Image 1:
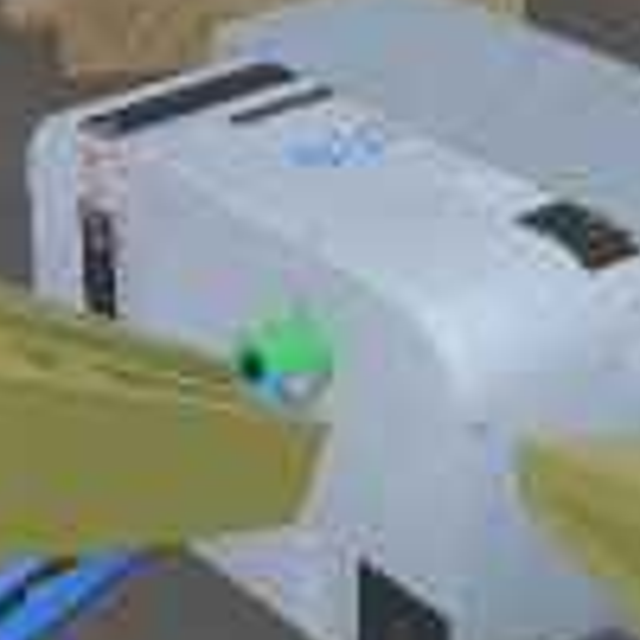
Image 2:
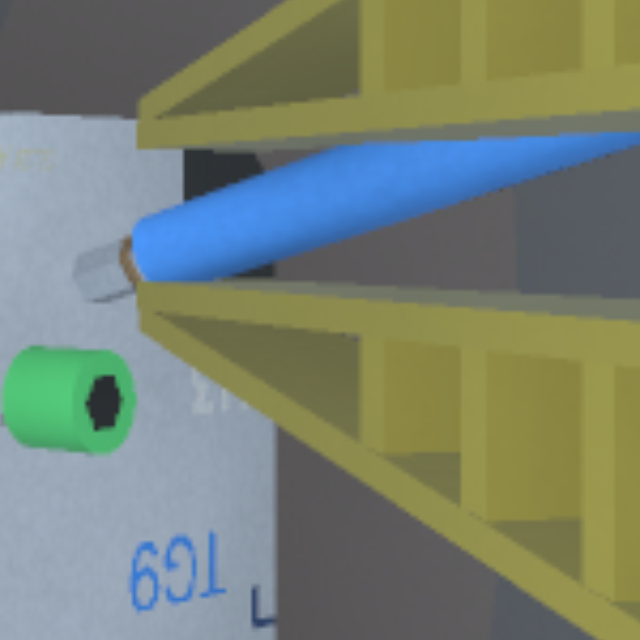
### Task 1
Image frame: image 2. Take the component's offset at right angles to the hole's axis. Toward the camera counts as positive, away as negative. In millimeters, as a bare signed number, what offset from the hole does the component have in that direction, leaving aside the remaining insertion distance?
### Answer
3.8

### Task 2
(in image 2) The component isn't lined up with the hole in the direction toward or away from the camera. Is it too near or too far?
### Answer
Too near

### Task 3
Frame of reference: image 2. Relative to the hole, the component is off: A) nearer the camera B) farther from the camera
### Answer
A

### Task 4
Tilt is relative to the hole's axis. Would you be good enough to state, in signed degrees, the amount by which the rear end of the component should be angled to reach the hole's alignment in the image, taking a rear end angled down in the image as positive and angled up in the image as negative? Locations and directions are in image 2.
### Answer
+17°

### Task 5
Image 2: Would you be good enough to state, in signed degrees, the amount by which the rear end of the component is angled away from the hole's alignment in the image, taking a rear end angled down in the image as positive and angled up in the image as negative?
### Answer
-17°

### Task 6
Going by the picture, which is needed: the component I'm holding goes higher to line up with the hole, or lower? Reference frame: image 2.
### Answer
lower

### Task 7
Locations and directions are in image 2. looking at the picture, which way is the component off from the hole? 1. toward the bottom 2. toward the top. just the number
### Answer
2

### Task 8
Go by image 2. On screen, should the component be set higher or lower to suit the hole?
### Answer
lower
